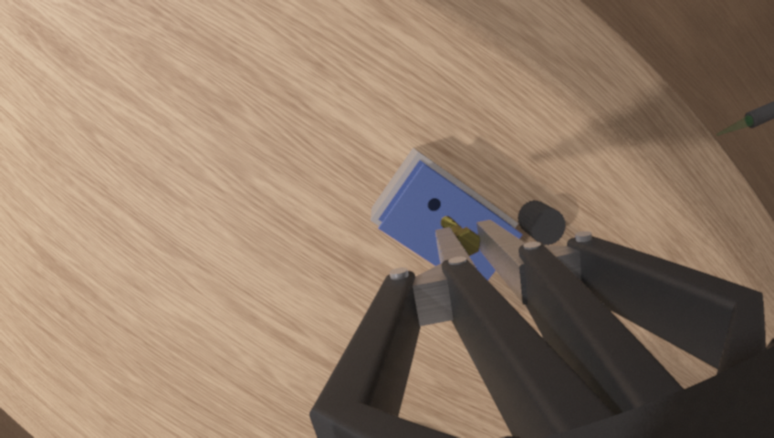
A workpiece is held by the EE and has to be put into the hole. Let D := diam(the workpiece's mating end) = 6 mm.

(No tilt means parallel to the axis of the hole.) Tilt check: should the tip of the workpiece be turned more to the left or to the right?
right
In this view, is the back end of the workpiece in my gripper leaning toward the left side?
No
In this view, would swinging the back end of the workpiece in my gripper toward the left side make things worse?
No
